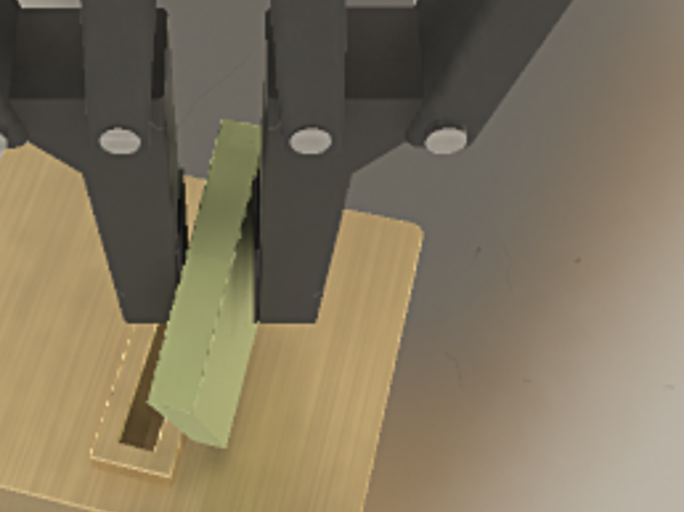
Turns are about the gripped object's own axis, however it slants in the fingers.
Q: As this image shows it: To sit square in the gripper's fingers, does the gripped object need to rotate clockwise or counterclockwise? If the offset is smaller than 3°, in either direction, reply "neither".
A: Counterclockwise
